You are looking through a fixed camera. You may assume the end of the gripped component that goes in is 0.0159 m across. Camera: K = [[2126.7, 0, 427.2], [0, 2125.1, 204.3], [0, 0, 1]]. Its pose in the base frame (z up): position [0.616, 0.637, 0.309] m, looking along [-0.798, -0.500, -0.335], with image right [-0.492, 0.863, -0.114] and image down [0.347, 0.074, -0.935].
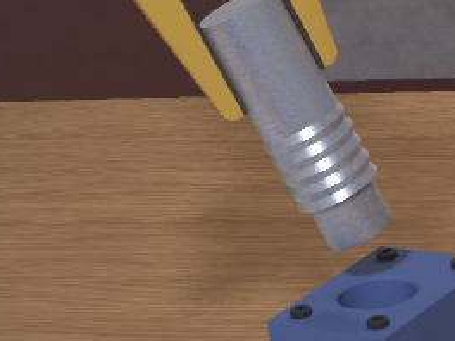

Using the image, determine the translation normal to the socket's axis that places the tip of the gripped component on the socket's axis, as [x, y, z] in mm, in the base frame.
[1.1, 2.6, 0.0]
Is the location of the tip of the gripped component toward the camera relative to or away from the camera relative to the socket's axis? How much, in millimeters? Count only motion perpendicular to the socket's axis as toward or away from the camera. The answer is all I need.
Away, 2.4 mm
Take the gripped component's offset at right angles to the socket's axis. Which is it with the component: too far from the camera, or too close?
Too far from the camera, 2.4 mm.
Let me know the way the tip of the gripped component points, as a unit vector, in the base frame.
[-0.17, 0.30, -0.94]
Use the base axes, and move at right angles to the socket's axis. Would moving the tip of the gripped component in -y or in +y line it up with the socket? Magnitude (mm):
+y, 2.6 mm
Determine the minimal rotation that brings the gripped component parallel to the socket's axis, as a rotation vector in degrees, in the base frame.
[-18, -10, 0]
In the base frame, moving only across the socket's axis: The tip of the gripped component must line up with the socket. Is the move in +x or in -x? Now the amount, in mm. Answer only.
+x, 1.1 mm
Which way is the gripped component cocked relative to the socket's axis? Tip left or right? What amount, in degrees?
Right, 20.2°
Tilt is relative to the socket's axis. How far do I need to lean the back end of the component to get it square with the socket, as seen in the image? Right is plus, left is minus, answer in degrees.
20.2°
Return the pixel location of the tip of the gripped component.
(361, 232)
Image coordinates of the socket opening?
(376, 292)
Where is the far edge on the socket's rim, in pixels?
(374, 277)
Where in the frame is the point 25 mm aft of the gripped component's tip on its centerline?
(309, 137)
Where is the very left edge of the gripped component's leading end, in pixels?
(331, 247)
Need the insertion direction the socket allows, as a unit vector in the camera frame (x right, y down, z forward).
[0.11, 0.94, 0.34]
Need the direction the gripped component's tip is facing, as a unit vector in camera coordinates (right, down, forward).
[0.45, 0.84, 0.30]
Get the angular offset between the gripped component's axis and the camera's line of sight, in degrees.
72.5°
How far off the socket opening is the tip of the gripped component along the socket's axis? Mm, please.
14.0 mm
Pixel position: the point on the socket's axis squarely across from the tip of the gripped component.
(369, 234)
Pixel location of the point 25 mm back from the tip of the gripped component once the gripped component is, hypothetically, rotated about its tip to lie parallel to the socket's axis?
(347, 126)
